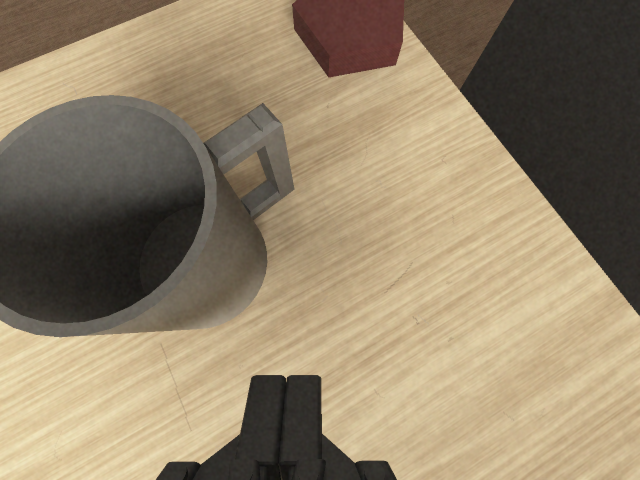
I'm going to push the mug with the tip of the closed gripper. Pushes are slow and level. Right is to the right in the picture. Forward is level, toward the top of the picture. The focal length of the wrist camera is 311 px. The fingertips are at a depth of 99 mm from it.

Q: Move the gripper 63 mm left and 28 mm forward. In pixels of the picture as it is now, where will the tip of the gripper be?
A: (103, 304)

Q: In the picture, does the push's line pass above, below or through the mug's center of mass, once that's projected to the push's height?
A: Below it

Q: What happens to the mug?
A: It slides, and turns clockwise by about 30° (seen from above).

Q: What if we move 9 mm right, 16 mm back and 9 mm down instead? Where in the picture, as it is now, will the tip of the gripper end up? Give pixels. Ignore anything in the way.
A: (316, 439)

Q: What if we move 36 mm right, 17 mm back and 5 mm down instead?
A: (400, 447)
